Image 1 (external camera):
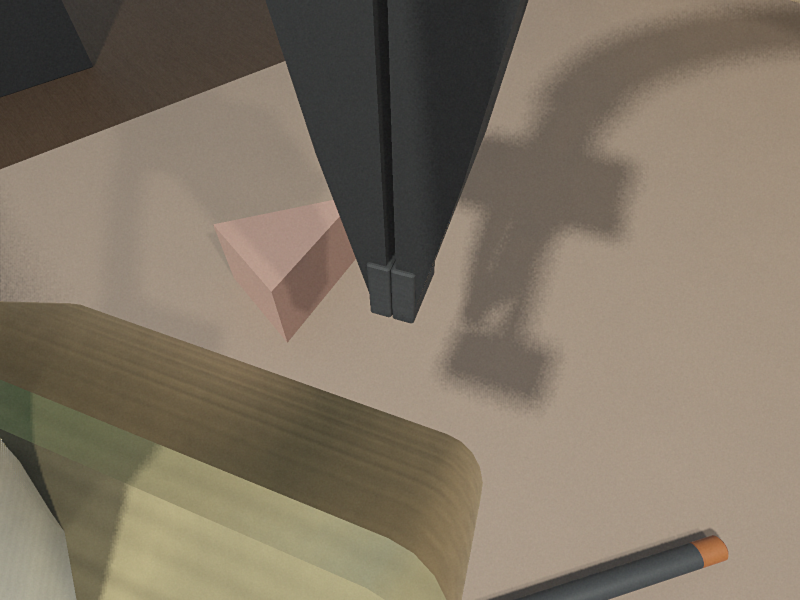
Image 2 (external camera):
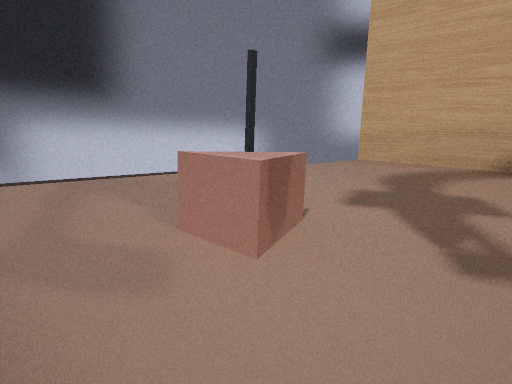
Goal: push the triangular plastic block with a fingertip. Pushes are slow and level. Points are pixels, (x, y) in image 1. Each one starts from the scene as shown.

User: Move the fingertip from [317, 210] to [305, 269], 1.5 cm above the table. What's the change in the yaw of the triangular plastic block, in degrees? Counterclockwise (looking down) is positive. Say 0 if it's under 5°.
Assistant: -43

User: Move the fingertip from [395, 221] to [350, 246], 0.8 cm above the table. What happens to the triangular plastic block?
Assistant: It slides along with almost no turn.

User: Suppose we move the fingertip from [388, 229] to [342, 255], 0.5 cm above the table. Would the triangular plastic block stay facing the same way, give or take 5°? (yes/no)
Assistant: yes

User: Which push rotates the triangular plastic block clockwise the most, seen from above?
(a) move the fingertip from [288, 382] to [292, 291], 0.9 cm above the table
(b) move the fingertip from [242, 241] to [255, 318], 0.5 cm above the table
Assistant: (a)
